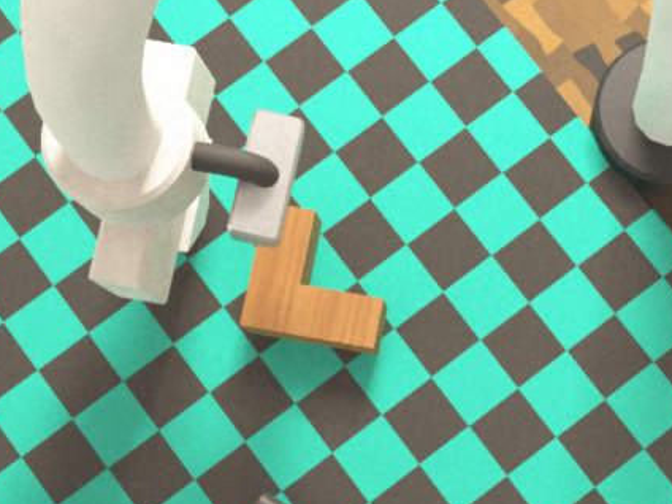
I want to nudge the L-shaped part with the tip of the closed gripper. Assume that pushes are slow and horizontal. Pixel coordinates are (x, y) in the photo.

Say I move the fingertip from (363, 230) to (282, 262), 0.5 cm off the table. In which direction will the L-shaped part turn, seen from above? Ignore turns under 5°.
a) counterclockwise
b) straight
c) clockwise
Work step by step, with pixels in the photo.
In the photo, it goes mostly left.
The center of mass is at (305, 291).
The push's line passes above the center of mass.
Pushing left, above the center of mass, turns it counterclockwise.
Answer: a
